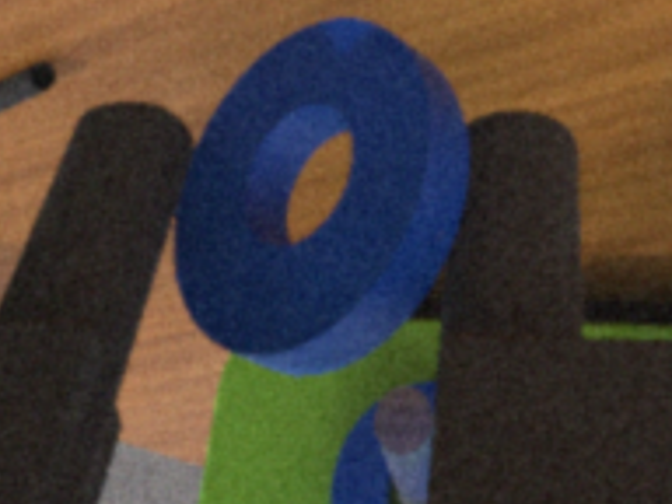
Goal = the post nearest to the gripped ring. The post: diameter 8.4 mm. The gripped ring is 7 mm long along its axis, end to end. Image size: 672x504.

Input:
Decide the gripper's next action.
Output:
Tilt the gripped ring's back end 30 deg right, pivoting on its leading end. Shift the gripped ring 4.0 mm down in the image. Then slide it straight on.

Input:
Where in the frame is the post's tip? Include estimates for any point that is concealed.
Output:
[403, 419]

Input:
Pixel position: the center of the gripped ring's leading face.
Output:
[339, 196]

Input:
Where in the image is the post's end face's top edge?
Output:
[404, 386]

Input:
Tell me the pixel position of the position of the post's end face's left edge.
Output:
[374, 420]

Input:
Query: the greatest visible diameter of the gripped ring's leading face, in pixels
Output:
347

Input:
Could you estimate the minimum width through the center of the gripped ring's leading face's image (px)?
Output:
228

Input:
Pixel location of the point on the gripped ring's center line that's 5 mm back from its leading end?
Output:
[310, 180]

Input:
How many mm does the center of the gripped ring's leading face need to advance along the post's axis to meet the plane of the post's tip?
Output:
Can't tell exactly when looking along the axis: about 59 to 81 mm. A look from the side would settle it.

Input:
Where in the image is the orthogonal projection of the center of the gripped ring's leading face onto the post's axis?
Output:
[345, 237]

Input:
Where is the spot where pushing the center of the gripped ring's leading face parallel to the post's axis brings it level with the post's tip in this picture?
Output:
[397, 387]

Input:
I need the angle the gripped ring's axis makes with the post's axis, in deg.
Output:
30
